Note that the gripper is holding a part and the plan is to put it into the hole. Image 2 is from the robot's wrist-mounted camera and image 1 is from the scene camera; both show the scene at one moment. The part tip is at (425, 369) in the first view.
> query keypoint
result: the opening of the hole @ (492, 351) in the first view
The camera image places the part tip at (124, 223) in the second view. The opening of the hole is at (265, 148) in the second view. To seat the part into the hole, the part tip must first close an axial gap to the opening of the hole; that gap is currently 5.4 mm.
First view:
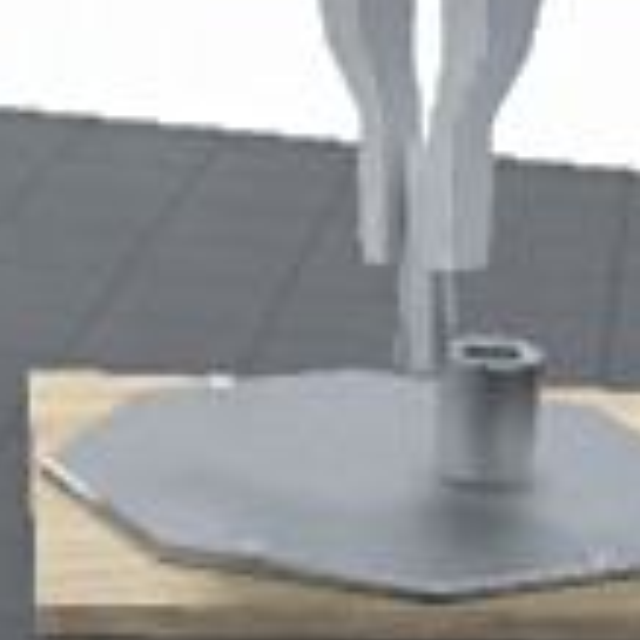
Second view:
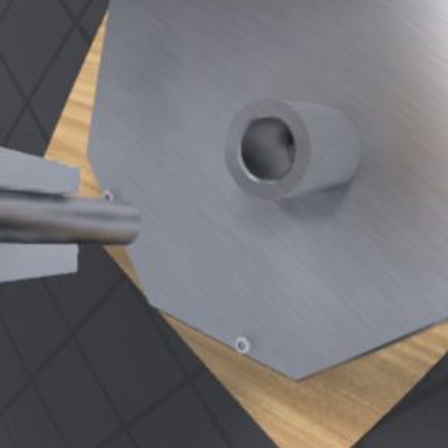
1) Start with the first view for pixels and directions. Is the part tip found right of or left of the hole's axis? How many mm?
11.5 mm left

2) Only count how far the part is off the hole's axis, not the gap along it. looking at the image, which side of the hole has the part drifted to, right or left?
left

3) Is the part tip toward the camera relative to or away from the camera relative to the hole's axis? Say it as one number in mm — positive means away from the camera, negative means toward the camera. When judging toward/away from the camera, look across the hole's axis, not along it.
-33.4

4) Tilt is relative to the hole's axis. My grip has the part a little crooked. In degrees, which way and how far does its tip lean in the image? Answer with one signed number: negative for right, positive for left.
-3°

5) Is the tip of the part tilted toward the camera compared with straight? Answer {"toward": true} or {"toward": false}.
{"toward": true}
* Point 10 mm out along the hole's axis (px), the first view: (496, 298)
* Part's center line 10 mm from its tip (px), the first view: (425, 311)
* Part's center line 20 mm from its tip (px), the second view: (53, 219)
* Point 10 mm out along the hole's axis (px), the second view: (233, 148)
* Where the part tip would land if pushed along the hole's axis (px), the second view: (141, 221)
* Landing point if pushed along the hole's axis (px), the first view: (423, 399)

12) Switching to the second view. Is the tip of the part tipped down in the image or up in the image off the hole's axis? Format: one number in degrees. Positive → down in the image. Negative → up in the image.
8
